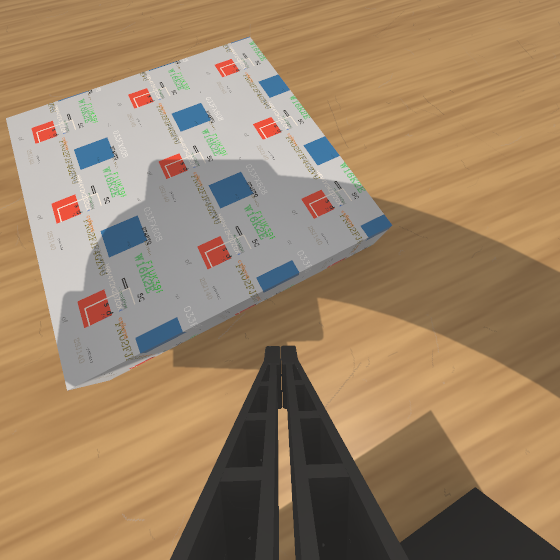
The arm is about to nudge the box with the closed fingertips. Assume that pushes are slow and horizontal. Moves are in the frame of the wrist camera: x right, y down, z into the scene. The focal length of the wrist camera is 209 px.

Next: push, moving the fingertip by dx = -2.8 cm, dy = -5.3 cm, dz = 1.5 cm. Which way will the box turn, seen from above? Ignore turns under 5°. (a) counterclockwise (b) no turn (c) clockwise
b

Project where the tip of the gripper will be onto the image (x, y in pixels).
(229, 256)

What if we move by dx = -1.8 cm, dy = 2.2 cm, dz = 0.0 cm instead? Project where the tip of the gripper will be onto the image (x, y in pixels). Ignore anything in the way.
(243, 411)
